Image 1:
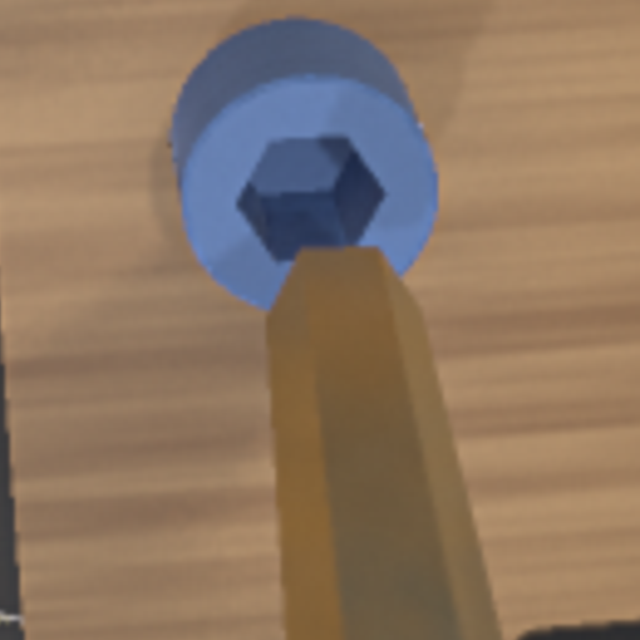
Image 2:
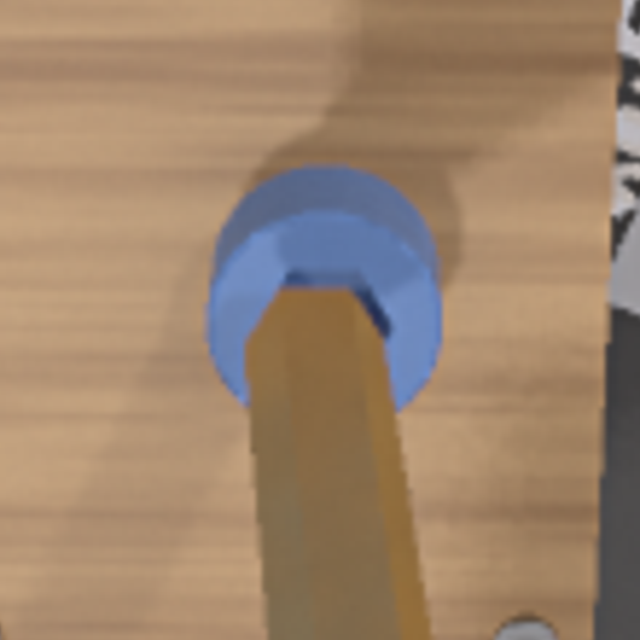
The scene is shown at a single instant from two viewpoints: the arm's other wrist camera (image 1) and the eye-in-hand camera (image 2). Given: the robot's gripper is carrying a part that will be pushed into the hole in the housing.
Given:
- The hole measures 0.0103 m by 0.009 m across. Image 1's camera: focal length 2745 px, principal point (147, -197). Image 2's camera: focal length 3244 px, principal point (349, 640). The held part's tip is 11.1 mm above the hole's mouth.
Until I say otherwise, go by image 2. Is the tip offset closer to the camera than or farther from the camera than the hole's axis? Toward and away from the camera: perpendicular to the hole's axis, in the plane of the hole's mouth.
Closer
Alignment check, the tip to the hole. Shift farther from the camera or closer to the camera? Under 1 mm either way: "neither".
Farther
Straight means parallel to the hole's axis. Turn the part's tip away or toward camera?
away
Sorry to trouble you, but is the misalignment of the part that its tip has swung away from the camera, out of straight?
No
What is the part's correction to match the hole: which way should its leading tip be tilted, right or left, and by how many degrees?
Right, 4 degrees
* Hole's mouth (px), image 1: (310, 199)
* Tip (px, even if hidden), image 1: (342, 310)
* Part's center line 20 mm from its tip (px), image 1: (359, 417)
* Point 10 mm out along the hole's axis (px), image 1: (327, 259)
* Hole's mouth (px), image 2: (324, 327)
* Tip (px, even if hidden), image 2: (313, 339)
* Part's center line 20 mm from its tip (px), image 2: (330, 481)
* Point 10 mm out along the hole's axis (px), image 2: (323, 375)
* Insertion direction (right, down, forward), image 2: [0.00, -0.42, 0.91]
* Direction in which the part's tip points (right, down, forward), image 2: [-0.07, -0.54, 0.84]
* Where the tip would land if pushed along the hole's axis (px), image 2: (314, 287)
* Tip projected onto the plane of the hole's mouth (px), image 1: (323, 240)
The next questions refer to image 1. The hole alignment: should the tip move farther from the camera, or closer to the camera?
Closer
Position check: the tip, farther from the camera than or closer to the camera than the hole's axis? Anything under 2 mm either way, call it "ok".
Farther
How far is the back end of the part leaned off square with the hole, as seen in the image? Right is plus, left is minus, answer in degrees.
-2°
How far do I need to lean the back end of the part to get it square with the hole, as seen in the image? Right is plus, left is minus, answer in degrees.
2°
